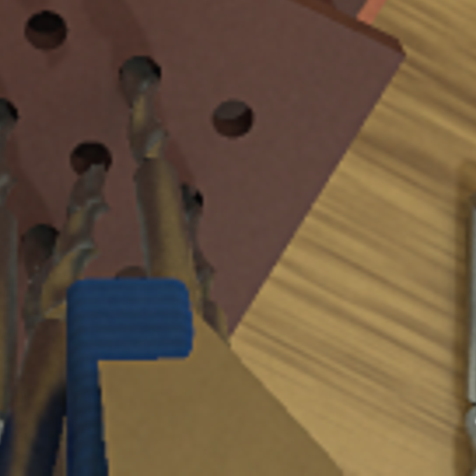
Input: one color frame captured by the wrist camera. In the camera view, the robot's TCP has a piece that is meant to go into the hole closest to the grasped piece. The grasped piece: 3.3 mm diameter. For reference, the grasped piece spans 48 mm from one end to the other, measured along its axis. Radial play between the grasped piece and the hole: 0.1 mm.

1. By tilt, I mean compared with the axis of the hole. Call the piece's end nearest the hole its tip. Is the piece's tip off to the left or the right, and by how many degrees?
The right, 7°
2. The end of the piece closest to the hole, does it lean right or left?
It leans right.
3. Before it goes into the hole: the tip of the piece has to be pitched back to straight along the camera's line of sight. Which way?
Toward the lens
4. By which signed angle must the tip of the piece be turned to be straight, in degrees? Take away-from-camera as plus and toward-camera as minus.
-12°
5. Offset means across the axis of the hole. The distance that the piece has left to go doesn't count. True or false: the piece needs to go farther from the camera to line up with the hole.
True
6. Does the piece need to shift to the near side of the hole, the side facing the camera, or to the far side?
far
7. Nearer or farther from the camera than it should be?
nearer
